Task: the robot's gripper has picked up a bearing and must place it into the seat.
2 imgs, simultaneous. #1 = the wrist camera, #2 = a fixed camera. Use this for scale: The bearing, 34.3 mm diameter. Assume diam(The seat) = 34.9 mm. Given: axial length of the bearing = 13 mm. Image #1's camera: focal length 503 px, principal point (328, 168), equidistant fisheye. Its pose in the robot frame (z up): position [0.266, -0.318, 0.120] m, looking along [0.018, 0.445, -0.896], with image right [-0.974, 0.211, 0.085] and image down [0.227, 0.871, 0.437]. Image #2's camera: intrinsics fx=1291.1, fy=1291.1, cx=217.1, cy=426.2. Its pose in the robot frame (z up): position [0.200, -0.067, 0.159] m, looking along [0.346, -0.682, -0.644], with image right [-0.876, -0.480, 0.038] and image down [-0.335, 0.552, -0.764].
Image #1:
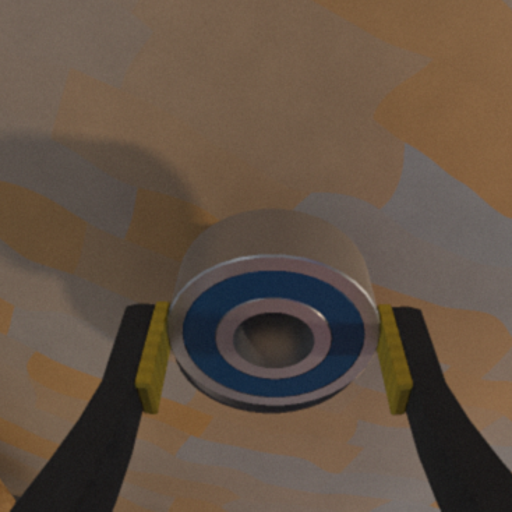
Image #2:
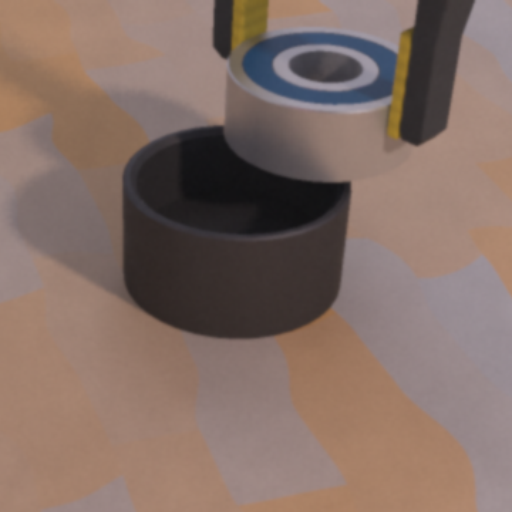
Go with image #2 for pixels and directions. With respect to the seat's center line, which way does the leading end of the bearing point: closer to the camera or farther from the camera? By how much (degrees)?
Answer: 0°

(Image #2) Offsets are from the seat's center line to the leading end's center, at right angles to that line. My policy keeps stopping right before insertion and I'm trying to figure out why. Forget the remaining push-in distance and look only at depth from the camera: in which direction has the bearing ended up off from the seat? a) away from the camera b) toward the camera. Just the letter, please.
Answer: a

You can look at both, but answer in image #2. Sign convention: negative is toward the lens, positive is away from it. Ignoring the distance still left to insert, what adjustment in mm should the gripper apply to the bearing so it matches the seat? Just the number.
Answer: -15

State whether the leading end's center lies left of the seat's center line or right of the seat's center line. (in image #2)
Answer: Right
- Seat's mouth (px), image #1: (268, 359)
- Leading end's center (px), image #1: (273, 290)
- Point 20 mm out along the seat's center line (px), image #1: (269, 438)
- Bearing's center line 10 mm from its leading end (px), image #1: (273, 329)
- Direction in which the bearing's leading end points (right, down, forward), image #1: [-0.09, -0.44, 0.90]
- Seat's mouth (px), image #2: (237, 177)
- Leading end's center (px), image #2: (319, 134)
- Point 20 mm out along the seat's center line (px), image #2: (243, 68)
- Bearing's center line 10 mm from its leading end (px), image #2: (324, 82)
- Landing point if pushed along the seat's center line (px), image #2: (318, 142)
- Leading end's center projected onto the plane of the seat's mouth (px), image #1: (273, 284)
